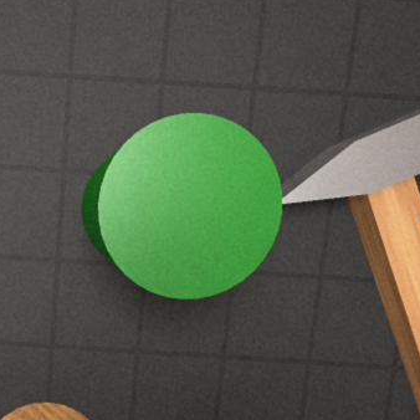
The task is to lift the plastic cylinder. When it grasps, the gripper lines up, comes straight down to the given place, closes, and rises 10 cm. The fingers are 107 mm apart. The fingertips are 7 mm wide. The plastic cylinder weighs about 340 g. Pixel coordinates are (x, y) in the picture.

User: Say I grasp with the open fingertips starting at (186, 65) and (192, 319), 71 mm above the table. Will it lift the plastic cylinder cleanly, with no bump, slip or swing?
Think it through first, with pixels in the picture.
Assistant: Way in: clear.
The fingers overlap it by 38 mm from their tips.
Width at the pads: 65 mm
Once gripped, the pads press on it about 10° from head-on.
Weight: about 340 g
Center of mass: (161, 208), 9 mm horizontally from the middle of where it's gripped
The pads can hold that.
Answer: Yes
